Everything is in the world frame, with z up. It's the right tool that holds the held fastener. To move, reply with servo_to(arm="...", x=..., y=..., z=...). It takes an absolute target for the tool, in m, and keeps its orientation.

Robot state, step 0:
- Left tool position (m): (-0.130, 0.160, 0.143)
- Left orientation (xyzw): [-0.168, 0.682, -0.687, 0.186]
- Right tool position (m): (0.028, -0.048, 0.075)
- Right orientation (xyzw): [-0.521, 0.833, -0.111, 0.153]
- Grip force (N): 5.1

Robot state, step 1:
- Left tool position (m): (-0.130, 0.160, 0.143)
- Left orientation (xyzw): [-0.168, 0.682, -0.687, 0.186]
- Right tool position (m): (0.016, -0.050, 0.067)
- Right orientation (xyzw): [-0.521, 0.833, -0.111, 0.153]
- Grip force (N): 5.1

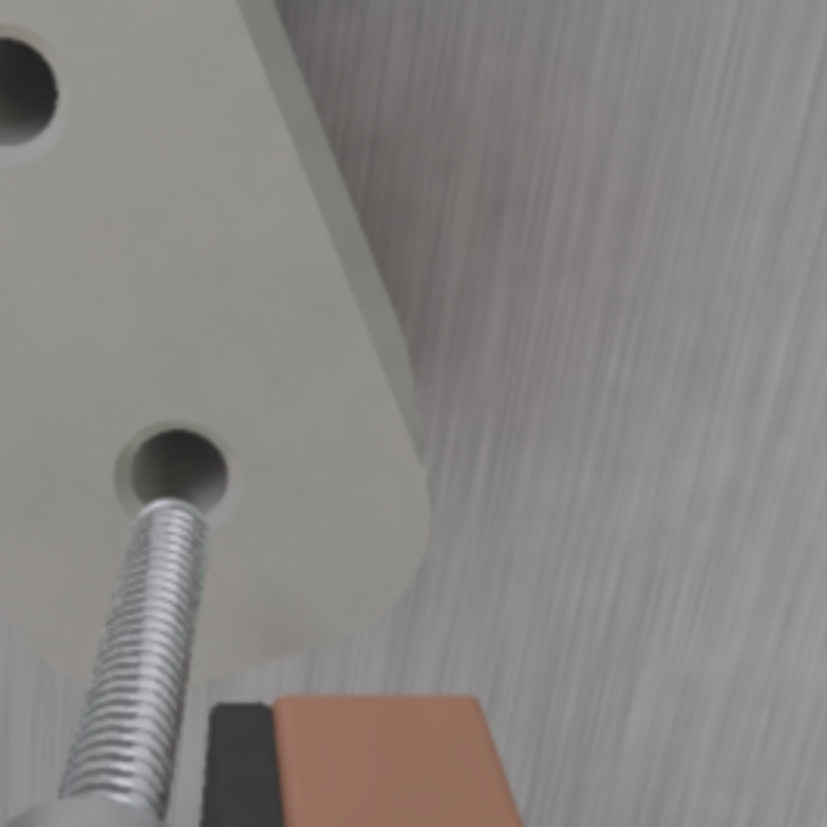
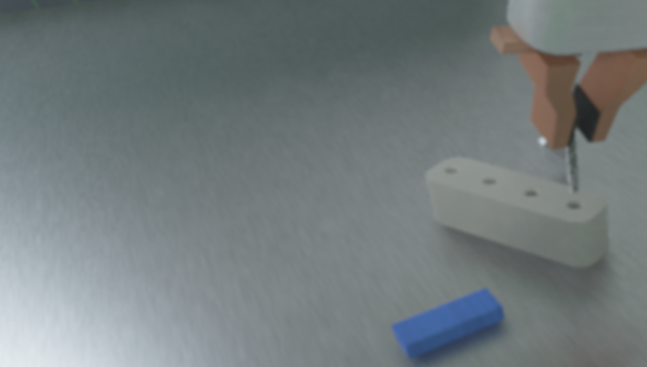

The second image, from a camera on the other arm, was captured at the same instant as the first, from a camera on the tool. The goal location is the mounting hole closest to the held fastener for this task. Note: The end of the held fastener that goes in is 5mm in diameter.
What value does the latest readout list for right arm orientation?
[-0.521, 0.833, -0.111, 0.153]
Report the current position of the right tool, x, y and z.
(0.016, -0.050, 0.067)
